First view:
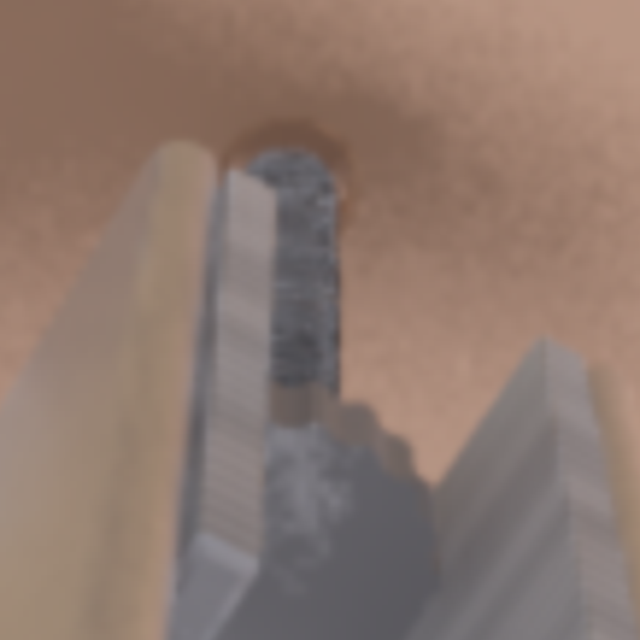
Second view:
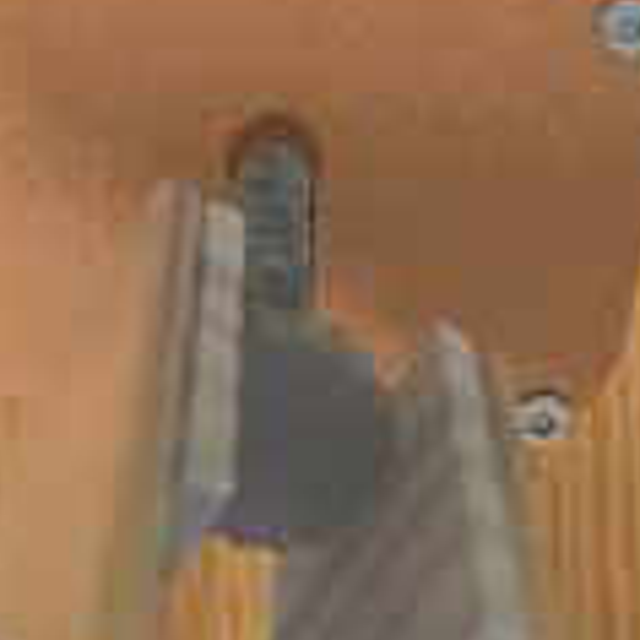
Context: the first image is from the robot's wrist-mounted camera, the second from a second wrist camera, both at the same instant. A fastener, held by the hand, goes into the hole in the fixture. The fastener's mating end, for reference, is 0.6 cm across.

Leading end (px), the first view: (287, 193)
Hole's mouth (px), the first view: (290, 185)
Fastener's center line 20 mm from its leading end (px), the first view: (281, 339)
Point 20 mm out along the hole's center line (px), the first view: (285, 327)
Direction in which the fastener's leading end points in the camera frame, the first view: [0.06, -0.38, 0.92]
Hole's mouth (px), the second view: (273, 161)
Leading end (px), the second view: (275, 181)
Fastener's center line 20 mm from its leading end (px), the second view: (273, 285)
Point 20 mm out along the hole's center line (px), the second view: (271, 261)
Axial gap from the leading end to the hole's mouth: 2.8 mm
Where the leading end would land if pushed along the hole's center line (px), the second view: (275, 169)
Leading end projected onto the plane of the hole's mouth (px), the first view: (287, 175)
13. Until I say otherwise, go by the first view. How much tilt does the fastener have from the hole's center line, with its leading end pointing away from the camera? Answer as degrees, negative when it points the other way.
0
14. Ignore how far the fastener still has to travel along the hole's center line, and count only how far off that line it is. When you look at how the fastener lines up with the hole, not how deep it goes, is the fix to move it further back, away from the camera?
Yes
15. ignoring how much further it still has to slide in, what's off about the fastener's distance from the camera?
it's too close
